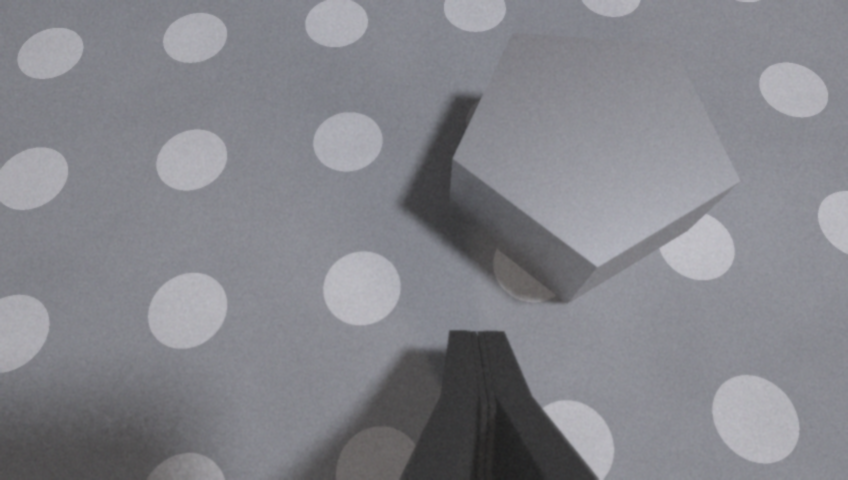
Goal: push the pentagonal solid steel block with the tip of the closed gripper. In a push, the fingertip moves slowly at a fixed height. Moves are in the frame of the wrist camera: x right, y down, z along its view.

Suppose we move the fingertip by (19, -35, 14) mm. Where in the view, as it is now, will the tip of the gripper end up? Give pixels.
(549, 219)

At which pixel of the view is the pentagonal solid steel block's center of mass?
(579, 161)

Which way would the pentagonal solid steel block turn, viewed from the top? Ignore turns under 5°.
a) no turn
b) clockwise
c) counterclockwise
a
